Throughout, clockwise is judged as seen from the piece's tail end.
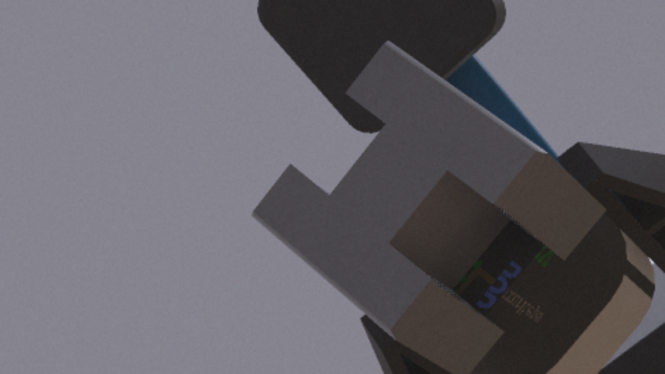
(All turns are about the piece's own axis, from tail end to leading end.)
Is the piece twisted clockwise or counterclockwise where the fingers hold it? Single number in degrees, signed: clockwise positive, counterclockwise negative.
+14

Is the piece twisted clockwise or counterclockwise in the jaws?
Clockwise
